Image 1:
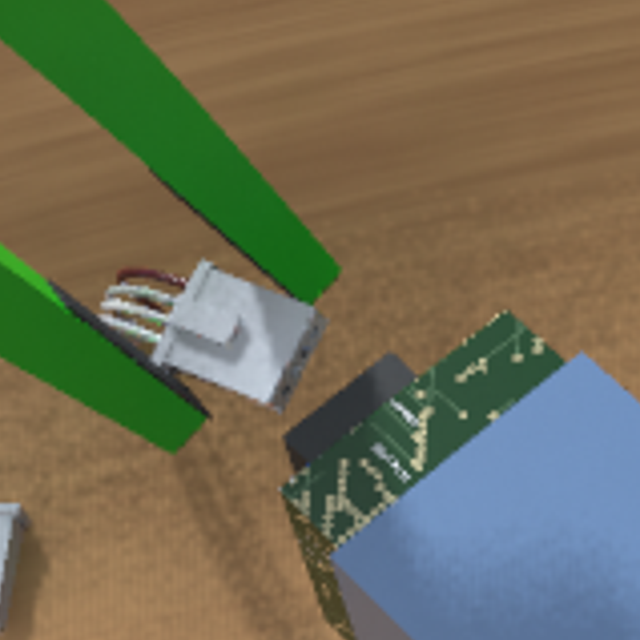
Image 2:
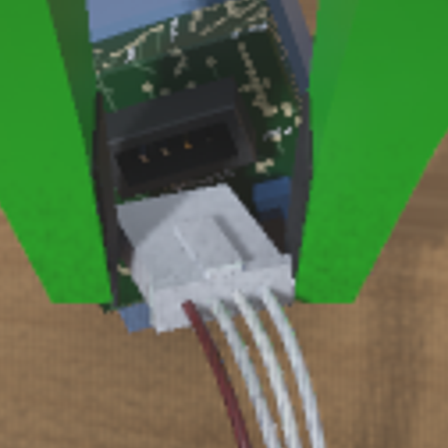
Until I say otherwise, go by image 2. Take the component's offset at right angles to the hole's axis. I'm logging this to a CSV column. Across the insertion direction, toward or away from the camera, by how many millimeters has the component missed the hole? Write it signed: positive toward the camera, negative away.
-2.3
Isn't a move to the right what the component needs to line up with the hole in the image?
Yes
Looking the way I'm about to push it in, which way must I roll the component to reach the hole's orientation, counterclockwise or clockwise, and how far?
Counterclockwise, 18°.
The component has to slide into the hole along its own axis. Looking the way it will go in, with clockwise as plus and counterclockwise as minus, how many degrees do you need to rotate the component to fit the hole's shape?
-18°
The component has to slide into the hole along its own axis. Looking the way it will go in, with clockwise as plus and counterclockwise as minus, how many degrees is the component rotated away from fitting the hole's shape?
+18°
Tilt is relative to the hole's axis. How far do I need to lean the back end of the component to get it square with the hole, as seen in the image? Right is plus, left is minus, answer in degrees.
-19°
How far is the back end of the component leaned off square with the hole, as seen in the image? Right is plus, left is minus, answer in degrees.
19°
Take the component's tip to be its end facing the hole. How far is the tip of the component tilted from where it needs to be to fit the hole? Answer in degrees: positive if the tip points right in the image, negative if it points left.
-19°
